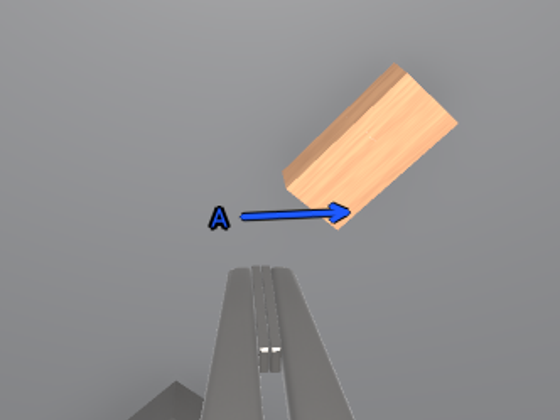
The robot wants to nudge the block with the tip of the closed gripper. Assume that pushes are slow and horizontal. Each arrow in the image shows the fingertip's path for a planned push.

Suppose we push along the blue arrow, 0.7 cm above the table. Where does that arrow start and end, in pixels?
From (243, 216) to (345, 212)

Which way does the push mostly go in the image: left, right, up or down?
right

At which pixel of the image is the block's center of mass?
(364, 148)

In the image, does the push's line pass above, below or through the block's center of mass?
Below it

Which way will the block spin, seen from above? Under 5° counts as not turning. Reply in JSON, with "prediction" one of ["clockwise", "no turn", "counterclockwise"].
{"prediction": "counterclockwise"}
